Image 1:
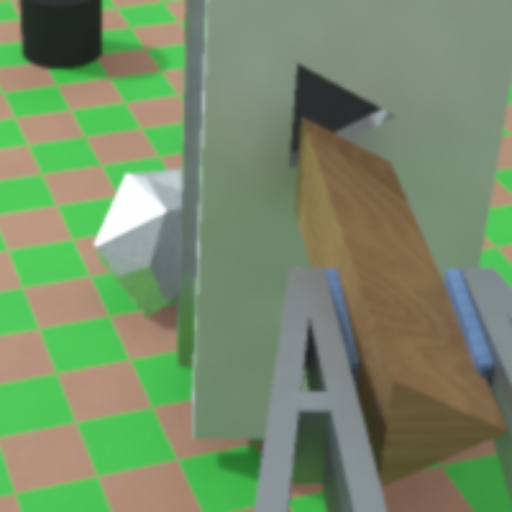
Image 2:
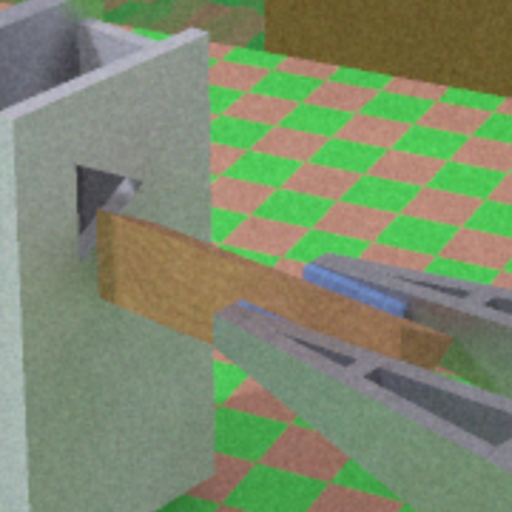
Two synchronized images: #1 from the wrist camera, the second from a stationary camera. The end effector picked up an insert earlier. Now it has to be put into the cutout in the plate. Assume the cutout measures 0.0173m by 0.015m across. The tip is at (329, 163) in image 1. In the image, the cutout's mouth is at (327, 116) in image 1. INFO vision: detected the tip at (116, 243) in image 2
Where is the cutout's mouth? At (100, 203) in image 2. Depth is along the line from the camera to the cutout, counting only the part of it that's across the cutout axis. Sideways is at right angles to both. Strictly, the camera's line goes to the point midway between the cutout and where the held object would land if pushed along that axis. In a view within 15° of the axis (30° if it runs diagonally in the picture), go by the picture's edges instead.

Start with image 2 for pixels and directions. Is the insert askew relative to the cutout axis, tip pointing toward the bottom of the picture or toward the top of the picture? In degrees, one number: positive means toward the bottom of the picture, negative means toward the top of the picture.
1
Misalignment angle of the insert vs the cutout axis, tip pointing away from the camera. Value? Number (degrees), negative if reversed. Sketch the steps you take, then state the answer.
Tip at (116, 243)
50 mm back along its center line: (373, 344)
If it were straight, that would be at (364, 350)
The difference has a component of 5.6 px further from the camera
At about 3.79 px/mm, that's 5.6 / 3.79 = 1.5 mm
Its back end leans asin(1.5 / 50) = 2° that way, so its tip points nearer to the camera
=> -2
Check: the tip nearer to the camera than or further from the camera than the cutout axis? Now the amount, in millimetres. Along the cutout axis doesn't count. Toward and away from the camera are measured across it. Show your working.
Image 2: tip at (116, 243), cutout at (100, 203)
Image 1: tip at (329, 163), cutout at (327, 116)
Let g be the gap along the axis, d the offset away from image 2's camera, and s the offset downward in image 2
s ≈ 4.7 mm
In image 2 it looks 4.8 mm out along the axis: 0.77 g + 0.64 d = 4.8
In image 1 it looks -1.7 mm across the axis (right is positive): 0.57 d - 0.82 s = -1.7
Solving: g = 3.1 mm, d = 3.8 mm
=> further, 3.8 mm
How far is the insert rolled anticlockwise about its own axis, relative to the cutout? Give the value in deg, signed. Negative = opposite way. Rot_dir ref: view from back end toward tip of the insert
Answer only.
0
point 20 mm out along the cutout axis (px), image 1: (349, 189)
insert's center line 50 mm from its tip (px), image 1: (409, 386)
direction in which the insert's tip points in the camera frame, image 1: [-0.06, -0.54, 0.84]
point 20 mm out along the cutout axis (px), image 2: (193, 242)
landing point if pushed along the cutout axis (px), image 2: (102, 236)
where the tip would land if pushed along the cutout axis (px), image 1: (326, 153)
